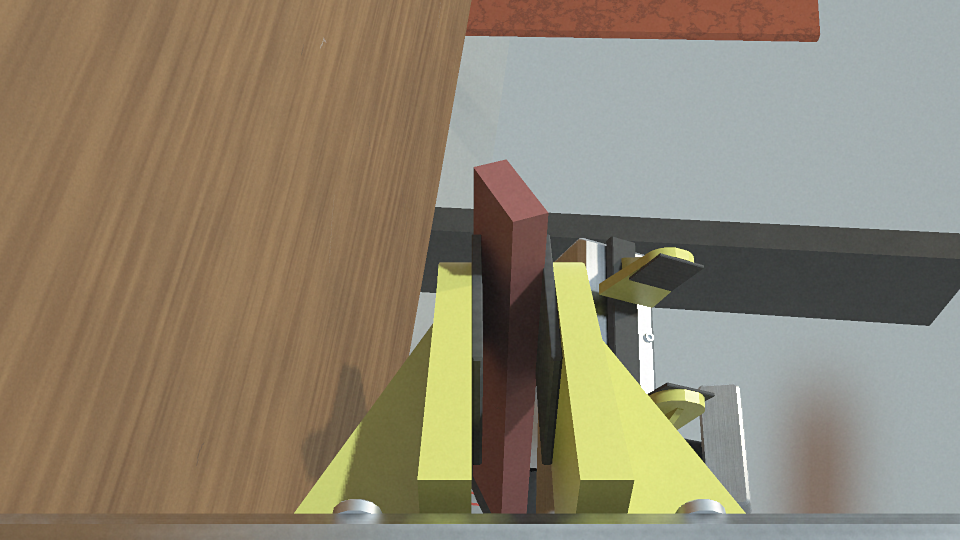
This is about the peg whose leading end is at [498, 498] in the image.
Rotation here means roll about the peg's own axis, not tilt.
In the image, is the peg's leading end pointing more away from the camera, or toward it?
away
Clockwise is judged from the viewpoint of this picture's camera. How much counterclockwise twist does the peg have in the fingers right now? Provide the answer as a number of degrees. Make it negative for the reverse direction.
22.4
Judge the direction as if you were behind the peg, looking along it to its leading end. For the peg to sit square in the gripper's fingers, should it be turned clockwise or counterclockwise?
clockwise
